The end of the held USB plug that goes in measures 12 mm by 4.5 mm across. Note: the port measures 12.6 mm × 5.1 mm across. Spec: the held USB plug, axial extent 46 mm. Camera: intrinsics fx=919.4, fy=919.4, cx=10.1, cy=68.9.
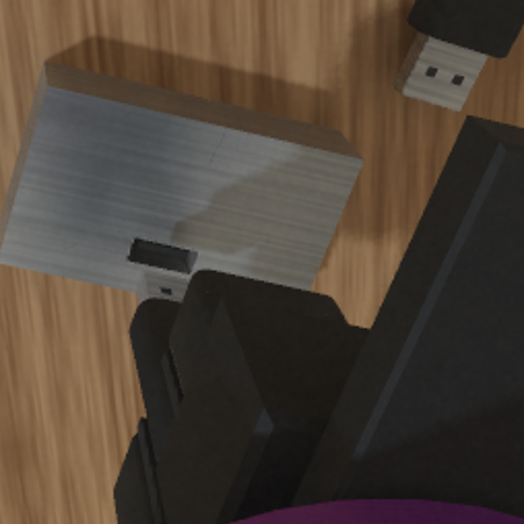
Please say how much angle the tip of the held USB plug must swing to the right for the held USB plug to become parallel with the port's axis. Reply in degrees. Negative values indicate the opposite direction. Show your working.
Tip at (171,286)
10 mm back along its center line: (181,320)
If it were straight, that would be at (181,320)
The difference has a component of 0.0 px to the right
At about 6.04 px/mm, that's 0.0 / 6.04 = 0.0 mm
Its tail end leans asin(0.0 / 10) = 0° that way
Answer: 0
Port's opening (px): (162,256)
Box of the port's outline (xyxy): [126, 237, 198, 274]
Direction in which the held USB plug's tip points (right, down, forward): [-0.01, -0.34, 0.94]
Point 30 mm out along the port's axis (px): (193,357)
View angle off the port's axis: 32°
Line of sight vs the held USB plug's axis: 34°
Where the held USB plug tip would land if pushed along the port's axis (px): (162,256)
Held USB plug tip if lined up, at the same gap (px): (171,286)
